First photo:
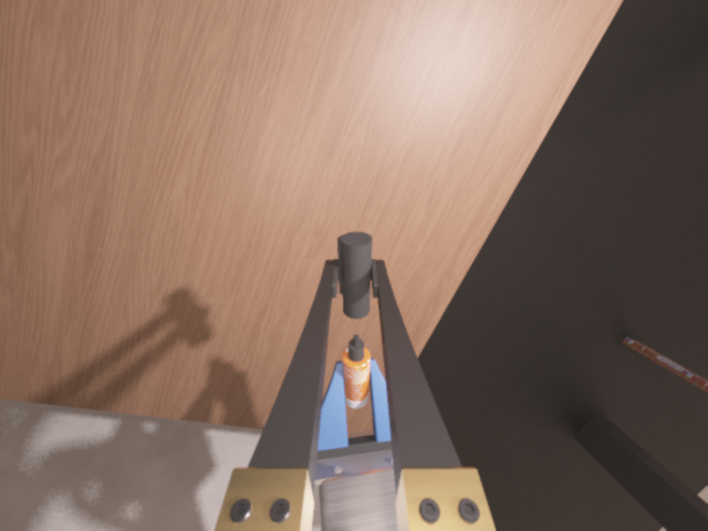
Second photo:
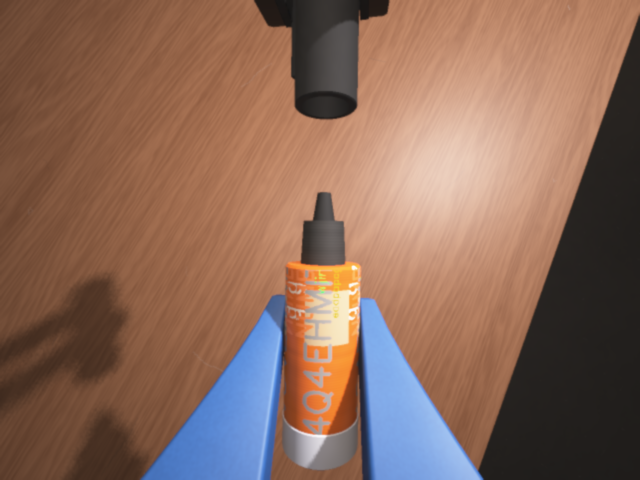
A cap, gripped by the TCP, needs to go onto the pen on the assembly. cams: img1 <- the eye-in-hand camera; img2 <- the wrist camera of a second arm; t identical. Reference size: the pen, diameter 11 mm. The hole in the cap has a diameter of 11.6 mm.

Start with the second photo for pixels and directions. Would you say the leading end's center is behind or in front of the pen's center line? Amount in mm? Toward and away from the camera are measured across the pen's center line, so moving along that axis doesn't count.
0.0 mm
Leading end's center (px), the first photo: [356, 310]
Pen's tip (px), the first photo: [356, 336]
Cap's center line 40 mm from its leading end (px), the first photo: [356, 249]
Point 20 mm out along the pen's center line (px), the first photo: [356, 311]
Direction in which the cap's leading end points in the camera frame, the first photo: [0.00, 0.84, 0.55]
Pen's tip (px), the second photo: [324, 193]
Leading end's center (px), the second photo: [325, 107]
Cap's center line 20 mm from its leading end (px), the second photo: [327, 24]
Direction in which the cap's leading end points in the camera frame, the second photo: [-0.02, 1.00, 0.02]
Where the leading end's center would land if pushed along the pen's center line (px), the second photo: [324, 193]
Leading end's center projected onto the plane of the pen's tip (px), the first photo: [356, 336]
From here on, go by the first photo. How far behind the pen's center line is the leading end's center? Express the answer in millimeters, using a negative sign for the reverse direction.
0.0
